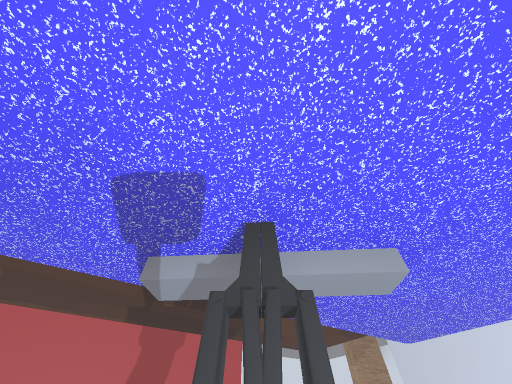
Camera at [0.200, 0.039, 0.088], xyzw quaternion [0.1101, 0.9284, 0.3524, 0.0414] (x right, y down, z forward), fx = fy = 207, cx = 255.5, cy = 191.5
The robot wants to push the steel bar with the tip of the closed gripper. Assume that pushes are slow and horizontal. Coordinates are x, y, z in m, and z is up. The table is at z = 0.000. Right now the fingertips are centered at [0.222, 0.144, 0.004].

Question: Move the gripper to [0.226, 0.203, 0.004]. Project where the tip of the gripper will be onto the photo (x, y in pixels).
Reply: [271, 273]

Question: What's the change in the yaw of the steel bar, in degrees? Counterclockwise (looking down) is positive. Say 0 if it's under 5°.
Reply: 0

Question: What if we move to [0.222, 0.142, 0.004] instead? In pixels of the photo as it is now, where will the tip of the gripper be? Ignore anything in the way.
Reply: [259, 228]

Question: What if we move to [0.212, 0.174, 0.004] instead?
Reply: [283, 253]

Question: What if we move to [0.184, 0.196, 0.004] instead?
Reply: [322, 263]

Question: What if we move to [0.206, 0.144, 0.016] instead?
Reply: [287, 241]

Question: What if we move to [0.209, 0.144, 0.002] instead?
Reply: [279, 224]

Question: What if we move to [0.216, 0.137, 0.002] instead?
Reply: [267, 219]
